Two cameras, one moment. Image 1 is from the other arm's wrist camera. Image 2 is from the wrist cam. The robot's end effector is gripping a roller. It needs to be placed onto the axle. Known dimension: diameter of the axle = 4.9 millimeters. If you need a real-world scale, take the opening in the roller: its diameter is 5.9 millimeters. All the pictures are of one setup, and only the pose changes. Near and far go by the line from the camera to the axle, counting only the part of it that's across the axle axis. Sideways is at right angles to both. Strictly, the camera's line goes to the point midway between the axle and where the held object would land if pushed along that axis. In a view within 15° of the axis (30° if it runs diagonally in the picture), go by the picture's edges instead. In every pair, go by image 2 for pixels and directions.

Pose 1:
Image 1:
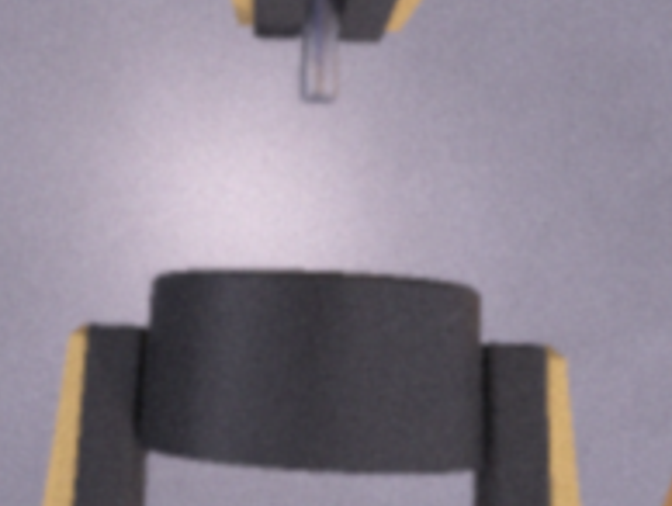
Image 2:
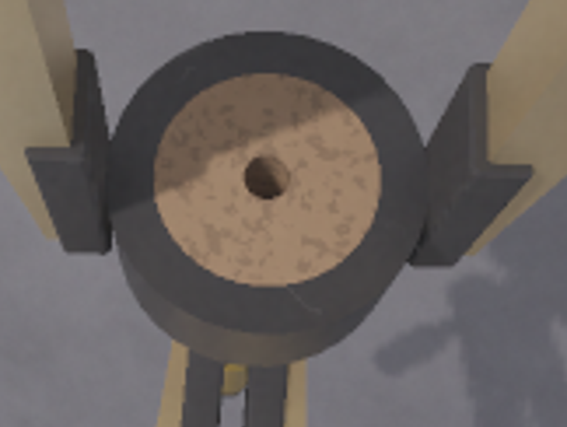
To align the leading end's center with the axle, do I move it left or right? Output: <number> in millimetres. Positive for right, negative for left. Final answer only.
0.0
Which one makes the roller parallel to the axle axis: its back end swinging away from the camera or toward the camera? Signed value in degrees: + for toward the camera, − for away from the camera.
0
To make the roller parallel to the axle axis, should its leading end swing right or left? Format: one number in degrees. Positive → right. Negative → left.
0
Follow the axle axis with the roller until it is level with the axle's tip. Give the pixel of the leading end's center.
(246, 279)

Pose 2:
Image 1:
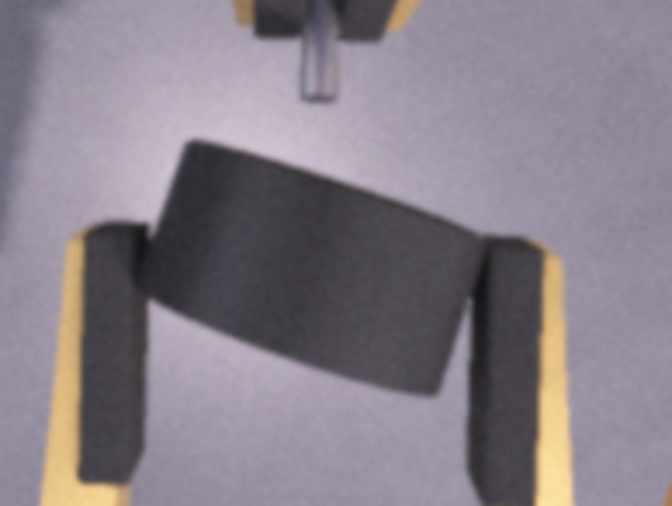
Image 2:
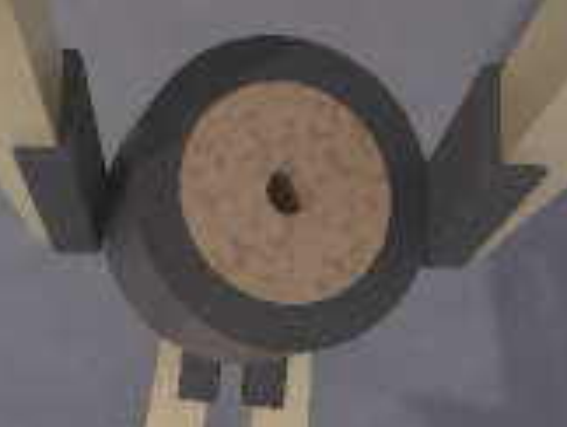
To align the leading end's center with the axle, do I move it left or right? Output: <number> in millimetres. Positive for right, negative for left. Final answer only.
+2.3
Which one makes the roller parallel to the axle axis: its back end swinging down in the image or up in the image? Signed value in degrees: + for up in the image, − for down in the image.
-6
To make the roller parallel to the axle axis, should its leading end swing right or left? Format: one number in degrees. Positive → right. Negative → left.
+17
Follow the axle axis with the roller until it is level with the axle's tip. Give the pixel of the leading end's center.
(233, 233)

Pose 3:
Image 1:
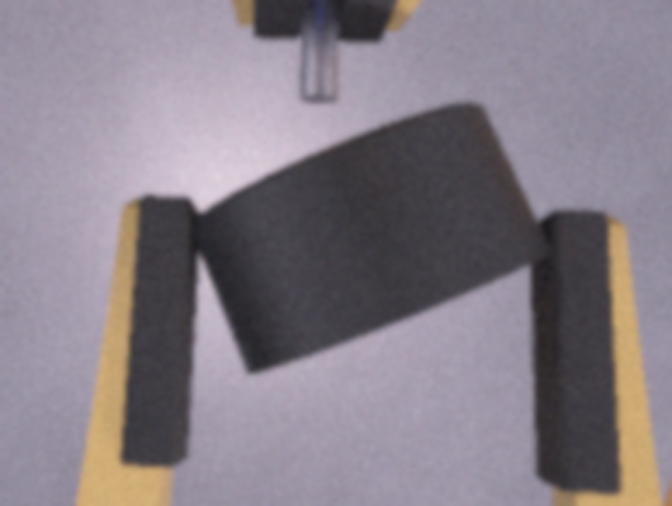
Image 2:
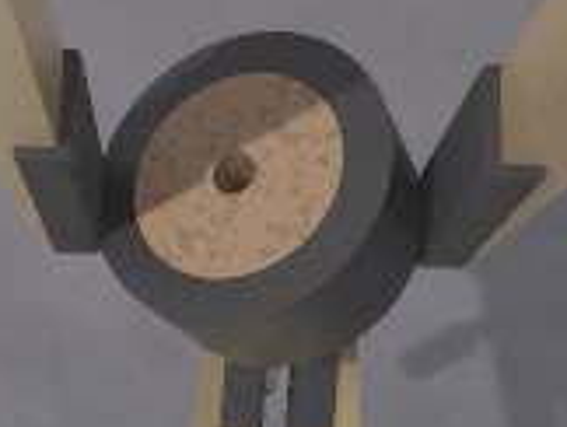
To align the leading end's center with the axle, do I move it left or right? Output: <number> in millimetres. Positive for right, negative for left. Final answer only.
+2.4
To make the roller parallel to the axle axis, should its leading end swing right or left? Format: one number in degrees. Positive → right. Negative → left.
-24
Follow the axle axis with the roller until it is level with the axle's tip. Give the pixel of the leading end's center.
(279, 254)

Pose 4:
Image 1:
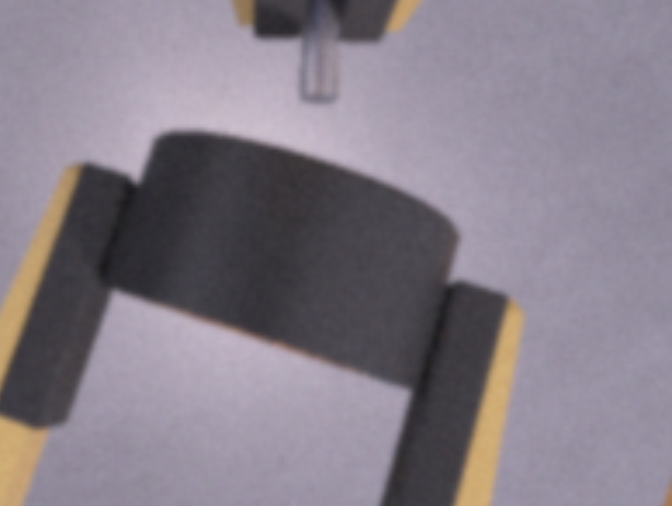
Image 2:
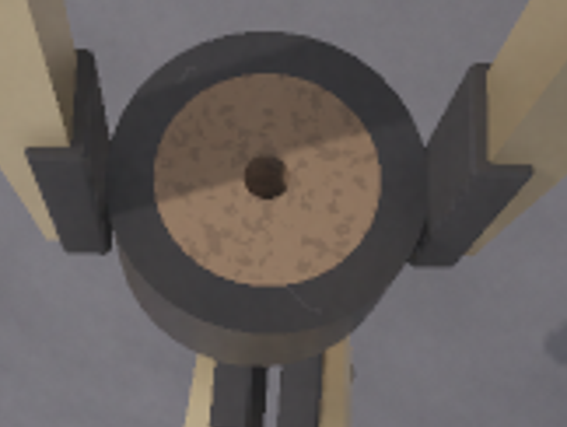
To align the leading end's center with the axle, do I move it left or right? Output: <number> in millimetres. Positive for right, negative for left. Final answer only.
-1.2
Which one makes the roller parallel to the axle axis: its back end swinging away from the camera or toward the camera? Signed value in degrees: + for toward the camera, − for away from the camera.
-8
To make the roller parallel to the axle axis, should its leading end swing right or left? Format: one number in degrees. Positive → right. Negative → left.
+13
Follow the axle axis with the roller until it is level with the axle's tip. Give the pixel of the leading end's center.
(271, 257)
